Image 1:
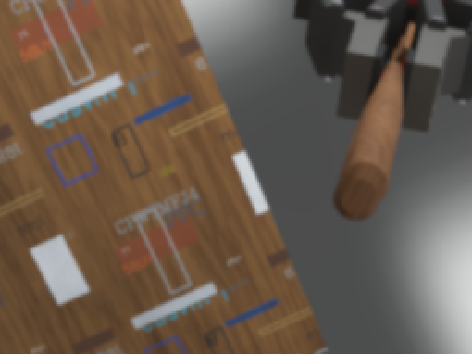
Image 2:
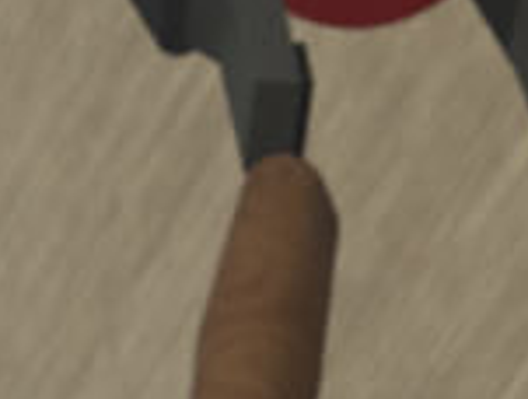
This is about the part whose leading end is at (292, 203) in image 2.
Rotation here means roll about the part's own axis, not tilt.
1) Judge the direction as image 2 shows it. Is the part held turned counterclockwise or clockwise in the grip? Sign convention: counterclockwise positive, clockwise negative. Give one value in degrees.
20
